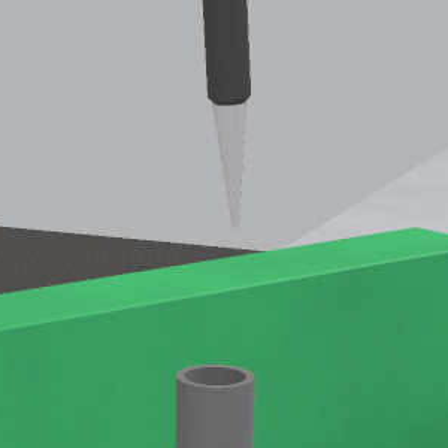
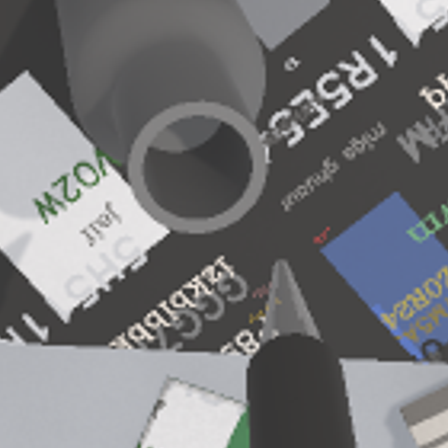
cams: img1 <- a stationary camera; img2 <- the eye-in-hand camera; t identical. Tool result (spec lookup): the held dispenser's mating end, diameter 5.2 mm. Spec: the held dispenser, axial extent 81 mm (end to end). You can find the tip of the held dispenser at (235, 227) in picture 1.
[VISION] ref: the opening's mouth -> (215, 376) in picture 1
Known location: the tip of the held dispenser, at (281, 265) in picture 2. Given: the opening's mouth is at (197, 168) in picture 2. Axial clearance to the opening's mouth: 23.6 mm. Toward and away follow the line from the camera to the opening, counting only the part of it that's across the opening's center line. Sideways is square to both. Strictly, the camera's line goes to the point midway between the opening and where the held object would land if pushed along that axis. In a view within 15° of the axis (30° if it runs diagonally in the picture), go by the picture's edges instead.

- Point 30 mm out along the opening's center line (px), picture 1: (218, 190)
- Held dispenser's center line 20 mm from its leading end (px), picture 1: (229, 101)
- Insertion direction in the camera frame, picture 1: [0.02, 0.97, 0.24]
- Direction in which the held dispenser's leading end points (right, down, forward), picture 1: [0.09, 0.95, 0.31]
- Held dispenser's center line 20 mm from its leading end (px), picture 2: (294, 372)
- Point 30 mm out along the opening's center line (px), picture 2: (240, 294)
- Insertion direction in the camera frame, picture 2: [0.00, -0.31, 0.95]
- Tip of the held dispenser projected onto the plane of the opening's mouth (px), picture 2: (242, 170)
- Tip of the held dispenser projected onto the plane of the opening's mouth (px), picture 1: (232, 371)

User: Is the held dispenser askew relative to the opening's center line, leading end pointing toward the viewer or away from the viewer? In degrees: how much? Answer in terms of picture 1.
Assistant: 4.6° away

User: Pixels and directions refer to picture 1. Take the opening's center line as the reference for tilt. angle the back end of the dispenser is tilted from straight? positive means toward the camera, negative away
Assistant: +4.6°

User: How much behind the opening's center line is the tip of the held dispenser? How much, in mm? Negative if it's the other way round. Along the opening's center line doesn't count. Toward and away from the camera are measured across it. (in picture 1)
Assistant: 2.9

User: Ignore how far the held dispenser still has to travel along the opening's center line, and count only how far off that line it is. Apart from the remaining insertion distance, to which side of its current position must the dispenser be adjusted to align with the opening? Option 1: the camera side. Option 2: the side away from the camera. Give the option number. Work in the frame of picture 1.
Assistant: 1
